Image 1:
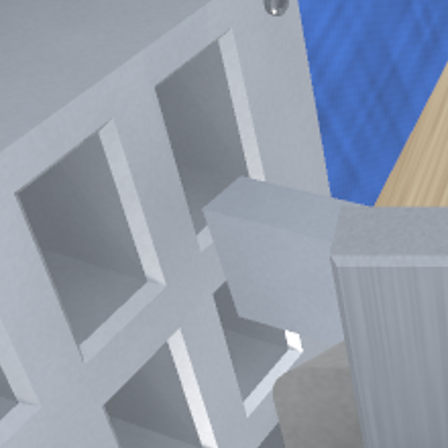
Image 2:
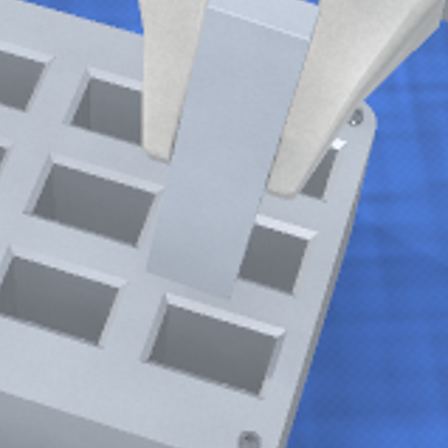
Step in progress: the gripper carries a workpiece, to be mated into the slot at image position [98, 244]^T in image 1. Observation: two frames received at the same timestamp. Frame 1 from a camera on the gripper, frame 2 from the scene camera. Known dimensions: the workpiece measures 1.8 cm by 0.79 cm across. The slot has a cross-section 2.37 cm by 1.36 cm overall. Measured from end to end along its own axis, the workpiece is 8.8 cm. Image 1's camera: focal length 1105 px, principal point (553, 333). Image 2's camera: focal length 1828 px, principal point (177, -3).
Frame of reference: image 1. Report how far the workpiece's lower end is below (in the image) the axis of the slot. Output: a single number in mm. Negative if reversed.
-5

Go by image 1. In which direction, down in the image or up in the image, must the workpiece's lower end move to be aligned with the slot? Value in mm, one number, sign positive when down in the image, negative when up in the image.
+5

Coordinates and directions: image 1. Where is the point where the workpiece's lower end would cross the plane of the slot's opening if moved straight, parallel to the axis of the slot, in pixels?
(184, 231)

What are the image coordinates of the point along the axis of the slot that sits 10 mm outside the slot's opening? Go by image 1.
(165, 264)

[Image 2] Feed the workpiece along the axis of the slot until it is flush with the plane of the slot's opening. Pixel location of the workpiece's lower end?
(190, 291)

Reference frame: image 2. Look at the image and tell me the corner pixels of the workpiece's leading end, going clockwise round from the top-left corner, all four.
(157, 240), (239, 269), (228, 301), (144, 272)

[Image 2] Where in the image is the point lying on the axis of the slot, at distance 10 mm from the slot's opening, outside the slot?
(251, 222)

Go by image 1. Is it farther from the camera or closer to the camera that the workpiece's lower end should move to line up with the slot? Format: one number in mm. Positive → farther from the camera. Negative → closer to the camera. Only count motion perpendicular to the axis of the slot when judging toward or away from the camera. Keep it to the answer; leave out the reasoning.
-16

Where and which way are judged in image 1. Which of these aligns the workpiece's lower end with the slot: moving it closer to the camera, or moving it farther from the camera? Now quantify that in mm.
16 mm closer

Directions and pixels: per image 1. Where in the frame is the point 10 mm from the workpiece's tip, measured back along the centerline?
(298, 263)

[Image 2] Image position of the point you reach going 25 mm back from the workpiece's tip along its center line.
(210, 205)

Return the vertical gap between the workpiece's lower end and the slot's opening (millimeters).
9

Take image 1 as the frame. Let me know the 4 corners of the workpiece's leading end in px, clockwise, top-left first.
(200, 208), (239, 175), (271, 282), (237, 315)

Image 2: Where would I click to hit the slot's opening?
(247, 246)

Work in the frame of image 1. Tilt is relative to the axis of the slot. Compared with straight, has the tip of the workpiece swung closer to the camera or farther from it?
farther

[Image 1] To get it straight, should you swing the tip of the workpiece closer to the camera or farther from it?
closer

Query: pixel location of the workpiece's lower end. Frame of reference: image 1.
(238, 247)

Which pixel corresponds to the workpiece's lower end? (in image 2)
(192, 270)

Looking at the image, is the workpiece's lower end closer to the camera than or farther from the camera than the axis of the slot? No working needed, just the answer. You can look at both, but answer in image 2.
Closer

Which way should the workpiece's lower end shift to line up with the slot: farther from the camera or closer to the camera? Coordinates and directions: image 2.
Farther

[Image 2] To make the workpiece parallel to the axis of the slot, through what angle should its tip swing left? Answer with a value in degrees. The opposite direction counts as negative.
-5
